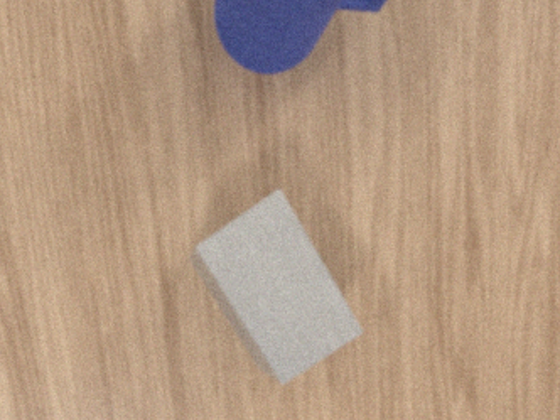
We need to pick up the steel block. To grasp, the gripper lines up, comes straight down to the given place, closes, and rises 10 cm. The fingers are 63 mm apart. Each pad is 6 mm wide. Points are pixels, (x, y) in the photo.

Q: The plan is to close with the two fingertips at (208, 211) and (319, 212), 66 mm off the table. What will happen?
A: It slips out of the fingers as they lift.
